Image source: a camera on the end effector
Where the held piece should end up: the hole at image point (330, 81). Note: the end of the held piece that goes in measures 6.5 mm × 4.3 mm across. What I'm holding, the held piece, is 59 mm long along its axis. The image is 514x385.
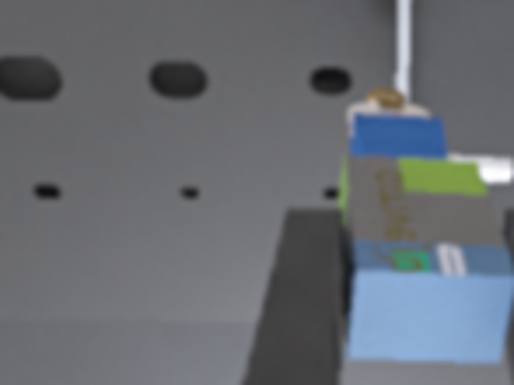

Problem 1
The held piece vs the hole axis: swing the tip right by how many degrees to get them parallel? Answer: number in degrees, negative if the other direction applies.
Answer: +4

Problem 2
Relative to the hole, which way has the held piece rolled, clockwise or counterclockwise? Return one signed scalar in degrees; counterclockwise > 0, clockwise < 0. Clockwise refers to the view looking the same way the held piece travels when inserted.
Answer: -5

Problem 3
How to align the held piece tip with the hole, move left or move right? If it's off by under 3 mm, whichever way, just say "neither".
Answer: left

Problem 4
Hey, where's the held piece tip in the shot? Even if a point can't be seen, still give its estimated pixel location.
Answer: (385, 99)

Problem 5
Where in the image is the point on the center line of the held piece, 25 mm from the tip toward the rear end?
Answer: (401, 174)

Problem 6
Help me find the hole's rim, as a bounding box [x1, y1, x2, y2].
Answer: [309, 67, 351, 94]

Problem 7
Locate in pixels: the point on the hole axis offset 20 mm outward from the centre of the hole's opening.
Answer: (325, 135)

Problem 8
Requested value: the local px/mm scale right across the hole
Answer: 5.9

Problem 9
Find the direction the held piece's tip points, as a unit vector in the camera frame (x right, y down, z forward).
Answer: [-0.08, -0.54, 0.84]

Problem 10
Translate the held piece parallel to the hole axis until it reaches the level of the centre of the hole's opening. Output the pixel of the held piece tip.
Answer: (385, 81)
